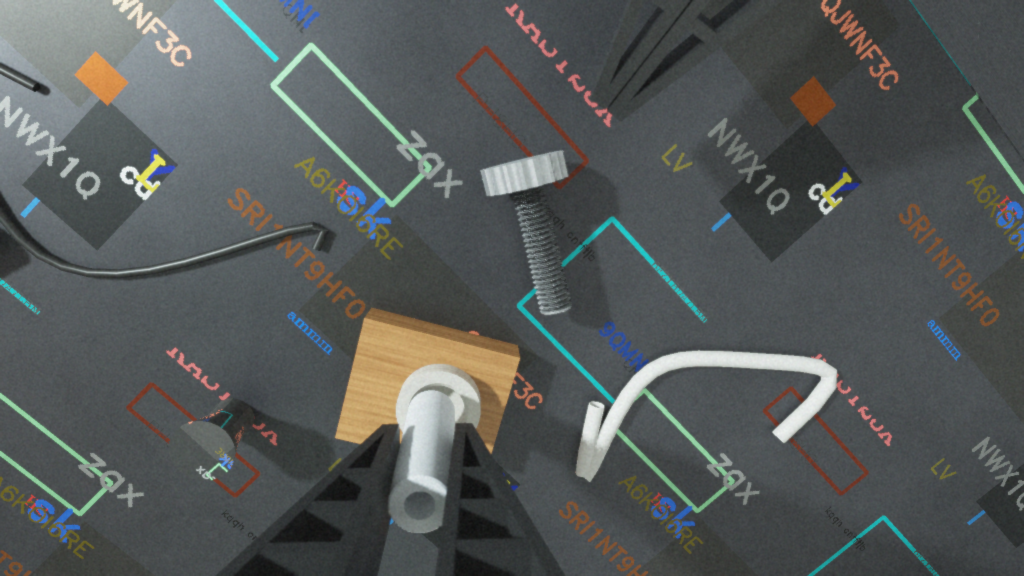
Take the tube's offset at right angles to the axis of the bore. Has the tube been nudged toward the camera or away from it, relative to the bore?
Toward it
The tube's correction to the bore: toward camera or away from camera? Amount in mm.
Away from camera, 3 mm.
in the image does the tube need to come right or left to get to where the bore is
right
